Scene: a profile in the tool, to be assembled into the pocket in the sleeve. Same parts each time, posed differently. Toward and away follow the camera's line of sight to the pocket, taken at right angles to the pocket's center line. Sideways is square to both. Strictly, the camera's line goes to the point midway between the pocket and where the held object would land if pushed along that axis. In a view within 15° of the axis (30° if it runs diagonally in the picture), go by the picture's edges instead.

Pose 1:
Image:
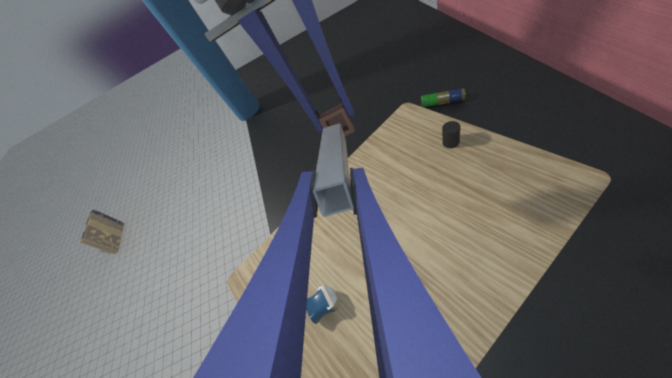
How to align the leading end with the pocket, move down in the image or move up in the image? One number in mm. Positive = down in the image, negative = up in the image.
2

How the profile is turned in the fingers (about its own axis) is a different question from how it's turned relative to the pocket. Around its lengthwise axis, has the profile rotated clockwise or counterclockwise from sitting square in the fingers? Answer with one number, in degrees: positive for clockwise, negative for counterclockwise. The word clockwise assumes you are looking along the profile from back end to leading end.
-12.7
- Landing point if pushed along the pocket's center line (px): (334, 124)

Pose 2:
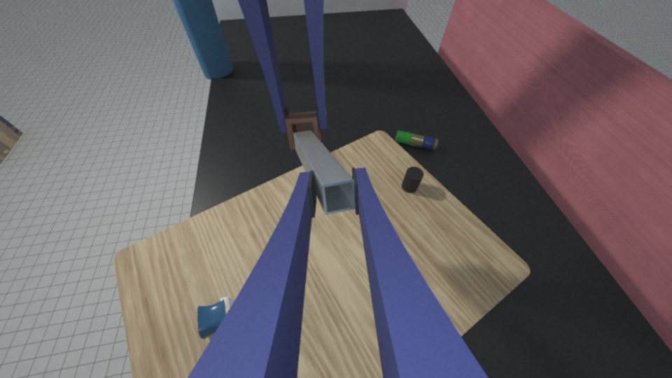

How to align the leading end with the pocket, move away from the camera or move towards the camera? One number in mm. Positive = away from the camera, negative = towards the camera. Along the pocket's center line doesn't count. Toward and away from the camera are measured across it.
-5

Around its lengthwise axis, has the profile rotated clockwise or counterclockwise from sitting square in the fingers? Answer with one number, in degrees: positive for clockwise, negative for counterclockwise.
-0.3
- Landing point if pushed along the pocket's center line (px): (304, 140)

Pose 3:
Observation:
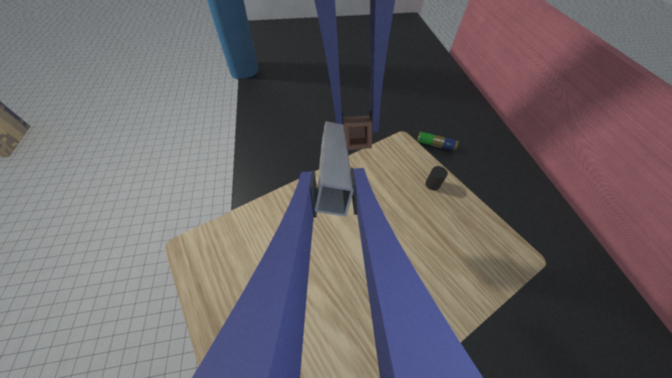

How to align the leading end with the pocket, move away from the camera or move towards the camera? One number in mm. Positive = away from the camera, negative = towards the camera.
15

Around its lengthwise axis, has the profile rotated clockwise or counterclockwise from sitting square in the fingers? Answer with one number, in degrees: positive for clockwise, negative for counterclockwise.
15.7
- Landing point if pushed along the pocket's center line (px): (332, 124)

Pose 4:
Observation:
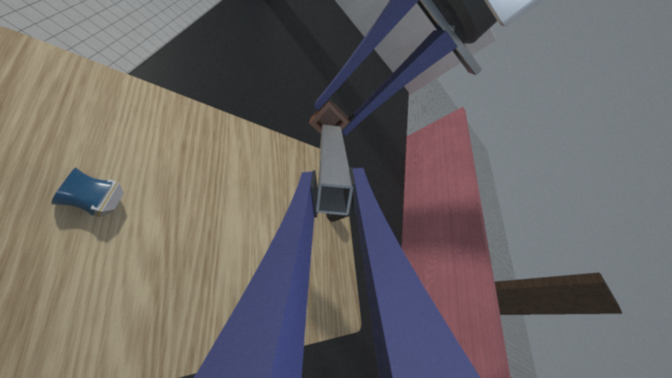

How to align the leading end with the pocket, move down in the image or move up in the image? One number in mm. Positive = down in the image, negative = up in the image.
-5

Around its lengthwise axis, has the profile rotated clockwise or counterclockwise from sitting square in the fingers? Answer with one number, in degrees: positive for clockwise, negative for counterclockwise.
11.2
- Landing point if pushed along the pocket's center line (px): (330, 129)

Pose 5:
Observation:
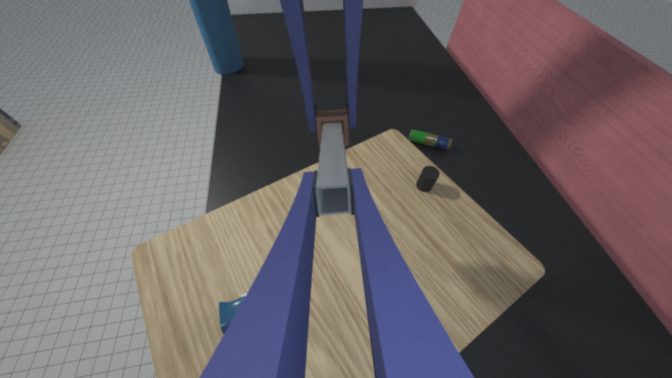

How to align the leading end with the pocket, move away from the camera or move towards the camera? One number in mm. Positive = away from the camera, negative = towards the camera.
0

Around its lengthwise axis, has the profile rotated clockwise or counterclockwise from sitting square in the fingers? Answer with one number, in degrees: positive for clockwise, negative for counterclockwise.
0.0
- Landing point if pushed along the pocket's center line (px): (332, 132)
